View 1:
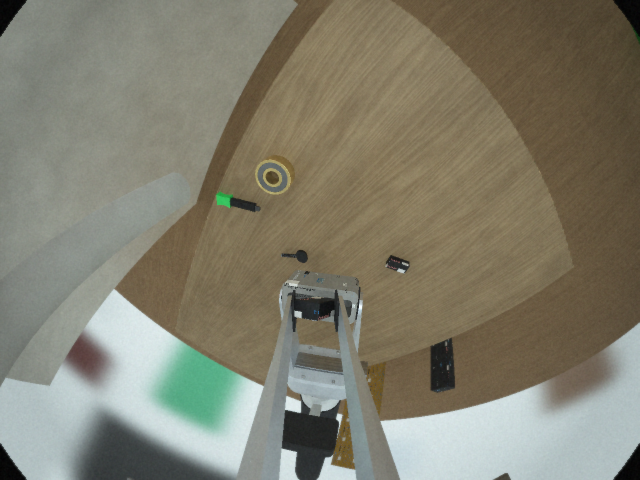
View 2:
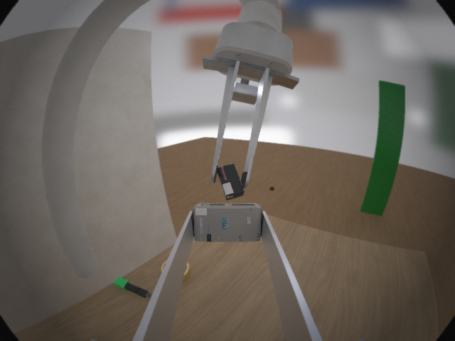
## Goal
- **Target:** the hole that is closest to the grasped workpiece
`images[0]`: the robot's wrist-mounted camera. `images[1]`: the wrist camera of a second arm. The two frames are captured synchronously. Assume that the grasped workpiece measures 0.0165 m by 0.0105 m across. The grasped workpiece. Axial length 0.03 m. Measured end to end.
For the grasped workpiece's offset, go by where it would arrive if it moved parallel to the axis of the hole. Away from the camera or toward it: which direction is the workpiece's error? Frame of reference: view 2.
Away from the camera.
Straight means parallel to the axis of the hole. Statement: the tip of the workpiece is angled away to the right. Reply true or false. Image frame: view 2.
true
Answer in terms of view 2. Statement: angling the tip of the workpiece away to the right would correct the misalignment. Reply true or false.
false
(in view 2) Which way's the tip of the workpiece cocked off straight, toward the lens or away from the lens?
Toward
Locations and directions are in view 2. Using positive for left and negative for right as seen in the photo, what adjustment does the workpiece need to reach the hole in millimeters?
-7 mm
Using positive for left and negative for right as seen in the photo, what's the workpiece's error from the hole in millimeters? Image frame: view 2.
+7 mm
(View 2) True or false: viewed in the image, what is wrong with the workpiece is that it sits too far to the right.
False
